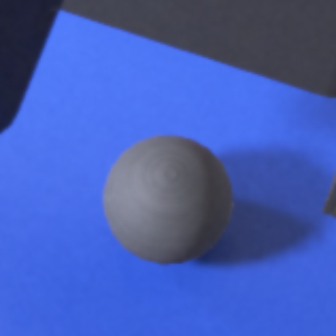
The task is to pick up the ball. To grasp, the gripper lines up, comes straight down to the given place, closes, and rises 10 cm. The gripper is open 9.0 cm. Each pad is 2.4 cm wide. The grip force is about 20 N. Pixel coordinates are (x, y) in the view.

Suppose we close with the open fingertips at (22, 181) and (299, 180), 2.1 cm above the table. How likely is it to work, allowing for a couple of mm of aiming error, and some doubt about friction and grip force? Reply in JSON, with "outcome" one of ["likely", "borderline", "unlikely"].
{"outcome": "likely"}
